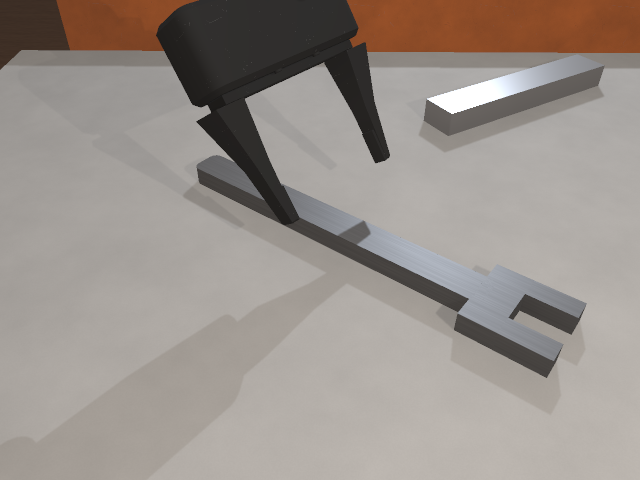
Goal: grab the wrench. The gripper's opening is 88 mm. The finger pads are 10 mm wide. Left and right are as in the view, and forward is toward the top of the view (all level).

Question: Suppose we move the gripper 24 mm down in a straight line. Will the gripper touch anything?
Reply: No
